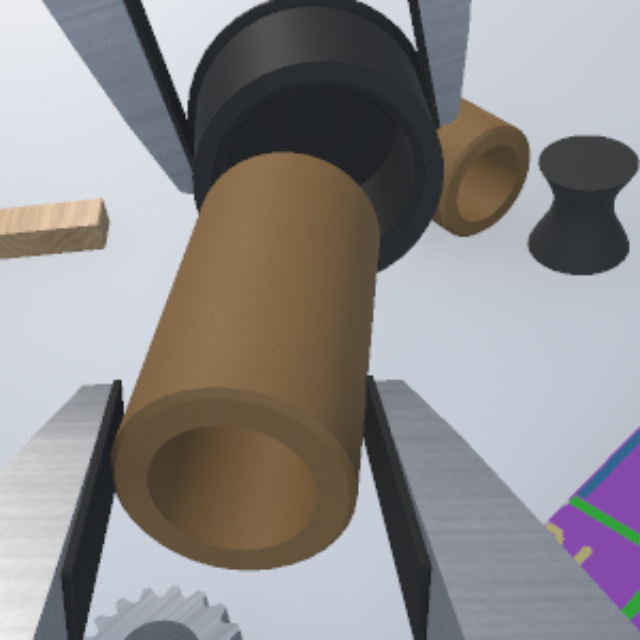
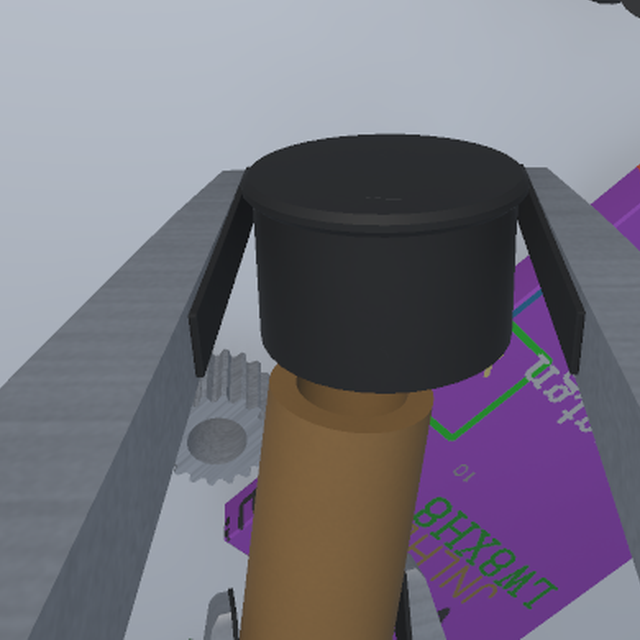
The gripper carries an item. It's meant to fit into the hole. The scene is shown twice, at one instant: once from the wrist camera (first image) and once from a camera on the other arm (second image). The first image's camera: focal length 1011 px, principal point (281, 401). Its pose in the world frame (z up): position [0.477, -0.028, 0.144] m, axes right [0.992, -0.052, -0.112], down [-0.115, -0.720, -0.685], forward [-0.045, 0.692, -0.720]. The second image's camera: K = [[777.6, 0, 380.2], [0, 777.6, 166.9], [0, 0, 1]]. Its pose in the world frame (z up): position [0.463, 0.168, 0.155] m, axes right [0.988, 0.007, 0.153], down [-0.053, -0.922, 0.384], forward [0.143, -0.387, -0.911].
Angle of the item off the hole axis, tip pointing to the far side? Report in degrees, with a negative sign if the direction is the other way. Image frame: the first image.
2
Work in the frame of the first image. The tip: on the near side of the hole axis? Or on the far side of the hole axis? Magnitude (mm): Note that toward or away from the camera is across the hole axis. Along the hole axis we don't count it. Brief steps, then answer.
The first image: tip at (288, 236), hole at (318, 184)
The second image: tip at (352, 385), hole at (386, 323)
Let g be the gap along the axis, d the offset away from the first image's camera, and s the offset to the right in the first image
s ≈ -5.3 mm
In the first image it looks 6.6 mm out along the axis: 0.47 g + 0.88 d + 0.03 s = 6.6
In the second image it looks 9.6 mm out along the axis: 0.88 g - 0.47 d - 0.07 s = 9.6
Solving: g = 11.4 mm, d = 1.6 mm
Answer: 1.6 mm to the far side
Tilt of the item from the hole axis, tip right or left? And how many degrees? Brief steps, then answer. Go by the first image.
Tip at (288, 236)
50 mm back along its center line: (234, 476)
If it were straight, that would be at (309, 483)
The difference has a component of 73.5 px left
At about 9.5 px/mm, that's 73.5 / 9.5 = 7.7 mm
Its rear end leans asin(7.7 / 50) = 9° that way, so its tip points right
Answer: 9° right
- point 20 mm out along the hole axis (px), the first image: (328, 255)
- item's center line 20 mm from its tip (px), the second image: (336, 495)
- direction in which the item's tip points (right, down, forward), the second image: [0.14, -0.96, -0.23]
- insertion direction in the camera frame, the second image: [-0.01, -0.96, -0.29]
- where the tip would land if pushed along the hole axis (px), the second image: (350, 321)
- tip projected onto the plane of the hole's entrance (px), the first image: (285, 198)
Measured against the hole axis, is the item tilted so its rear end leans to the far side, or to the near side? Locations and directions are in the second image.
near side
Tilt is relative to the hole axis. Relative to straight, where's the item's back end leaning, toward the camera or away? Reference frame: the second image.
It's leaning toward the camera.
